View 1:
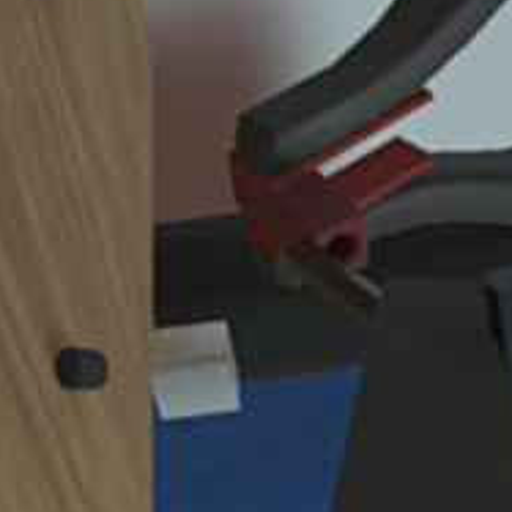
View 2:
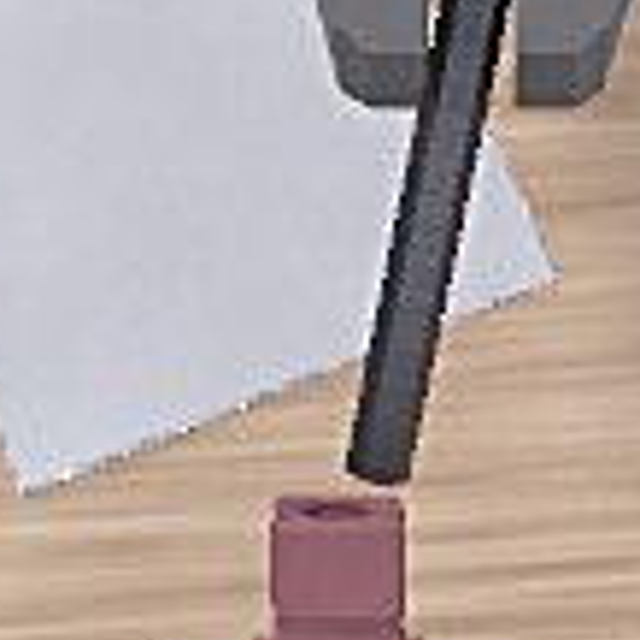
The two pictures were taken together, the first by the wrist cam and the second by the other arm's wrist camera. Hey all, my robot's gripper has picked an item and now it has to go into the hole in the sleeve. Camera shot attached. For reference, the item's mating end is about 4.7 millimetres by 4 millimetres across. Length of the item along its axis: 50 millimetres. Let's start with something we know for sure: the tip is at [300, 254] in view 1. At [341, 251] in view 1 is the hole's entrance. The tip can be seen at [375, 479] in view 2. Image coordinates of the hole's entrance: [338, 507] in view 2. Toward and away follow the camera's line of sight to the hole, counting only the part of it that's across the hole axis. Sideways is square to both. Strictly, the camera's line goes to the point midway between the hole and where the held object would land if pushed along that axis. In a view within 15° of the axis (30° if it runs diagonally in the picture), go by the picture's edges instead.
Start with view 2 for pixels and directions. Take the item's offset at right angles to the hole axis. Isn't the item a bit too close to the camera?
No
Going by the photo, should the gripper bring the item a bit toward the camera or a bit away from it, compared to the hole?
A bit toward the camera, 6.1 mm.
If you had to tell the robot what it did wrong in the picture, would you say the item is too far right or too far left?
I'd say it's too far right.
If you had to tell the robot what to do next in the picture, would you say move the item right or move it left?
I'd say move it left.
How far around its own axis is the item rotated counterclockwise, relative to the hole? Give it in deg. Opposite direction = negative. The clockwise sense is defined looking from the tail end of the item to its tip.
+0.2
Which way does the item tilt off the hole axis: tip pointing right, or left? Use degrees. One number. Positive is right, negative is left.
-11.3
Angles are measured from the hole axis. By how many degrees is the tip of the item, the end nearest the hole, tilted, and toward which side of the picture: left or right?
11.3° to the left
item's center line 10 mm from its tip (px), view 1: [339, 283]
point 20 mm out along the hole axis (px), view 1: [428, 336]
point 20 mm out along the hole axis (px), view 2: [338, 207]
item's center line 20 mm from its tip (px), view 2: [434, 196]
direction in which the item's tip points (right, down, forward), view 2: [-0.20, 0.95, 0.25]
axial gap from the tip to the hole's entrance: 0.5 mm
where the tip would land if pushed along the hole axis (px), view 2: [375, 485]
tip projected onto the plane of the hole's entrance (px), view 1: [298, 252]
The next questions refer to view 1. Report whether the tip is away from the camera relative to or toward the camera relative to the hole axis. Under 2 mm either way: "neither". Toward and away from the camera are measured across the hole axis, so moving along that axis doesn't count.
toward
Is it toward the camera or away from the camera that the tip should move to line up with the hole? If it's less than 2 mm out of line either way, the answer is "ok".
away
